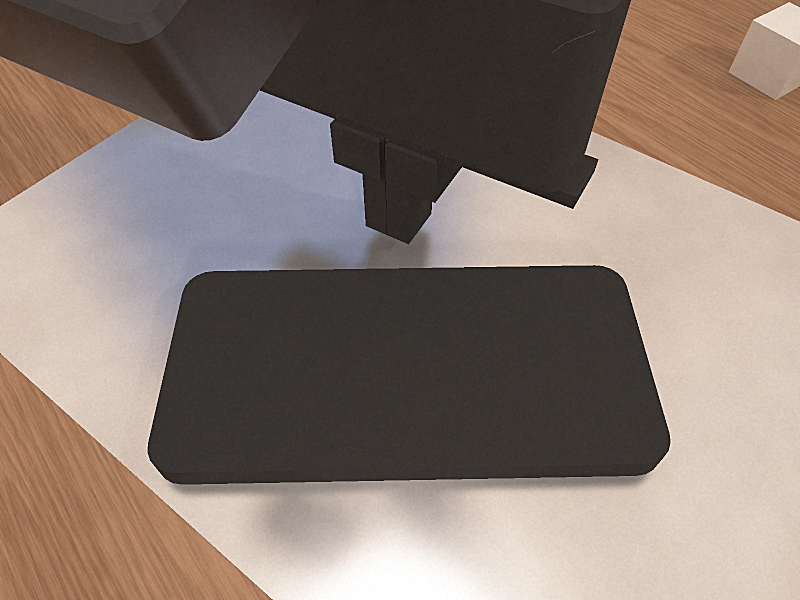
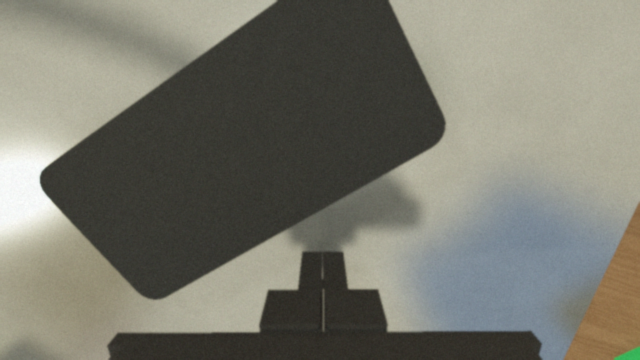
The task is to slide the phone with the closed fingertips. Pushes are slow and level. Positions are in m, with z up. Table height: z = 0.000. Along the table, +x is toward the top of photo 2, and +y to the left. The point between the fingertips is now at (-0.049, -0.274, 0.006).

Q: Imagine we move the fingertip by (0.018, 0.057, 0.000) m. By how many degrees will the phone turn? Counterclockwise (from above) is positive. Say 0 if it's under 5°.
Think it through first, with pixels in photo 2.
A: The push goes from (322, 268) to (199, 234).
In photo 2, it goes mostly left.
The center of mass is at (238, 154).
The push's line passes below the center of mass.
Pushing left, below the center of mass, turns it clockwise.
Answer: -19

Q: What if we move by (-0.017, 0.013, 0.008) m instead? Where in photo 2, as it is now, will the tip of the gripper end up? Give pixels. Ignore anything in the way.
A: (294, 309)
